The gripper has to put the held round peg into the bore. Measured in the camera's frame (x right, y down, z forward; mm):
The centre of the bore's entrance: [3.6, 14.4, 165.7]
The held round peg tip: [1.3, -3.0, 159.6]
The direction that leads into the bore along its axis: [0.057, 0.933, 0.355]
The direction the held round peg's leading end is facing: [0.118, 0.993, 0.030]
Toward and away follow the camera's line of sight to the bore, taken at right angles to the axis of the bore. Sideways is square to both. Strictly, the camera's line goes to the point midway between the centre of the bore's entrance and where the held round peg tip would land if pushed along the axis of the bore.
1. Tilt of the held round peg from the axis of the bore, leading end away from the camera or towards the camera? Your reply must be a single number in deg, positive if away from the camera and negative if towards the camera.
-19.0
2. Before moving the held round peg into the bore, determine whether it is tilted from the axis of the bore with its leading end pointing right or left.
Right
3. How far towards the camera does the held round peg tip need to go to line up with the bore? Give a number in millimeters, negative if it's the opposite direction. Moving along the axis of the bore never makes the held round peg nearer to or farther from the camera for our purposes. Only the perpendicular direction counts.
0
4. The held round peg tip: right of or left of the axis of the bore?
Left
